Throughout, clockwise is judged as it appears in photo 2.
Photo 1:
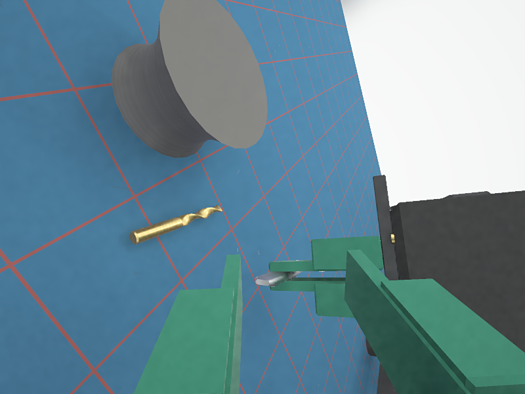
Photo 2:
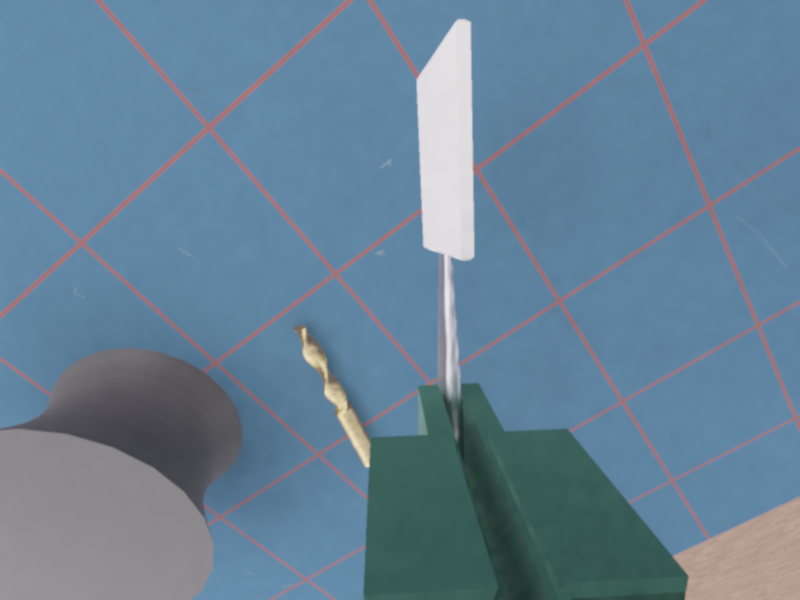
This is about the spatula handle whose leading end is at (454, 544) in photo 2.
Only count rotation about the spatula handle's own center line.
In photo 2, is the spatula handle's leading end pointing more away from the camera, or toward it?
away
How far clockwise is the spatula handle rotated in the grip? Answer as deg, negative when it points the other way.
-7
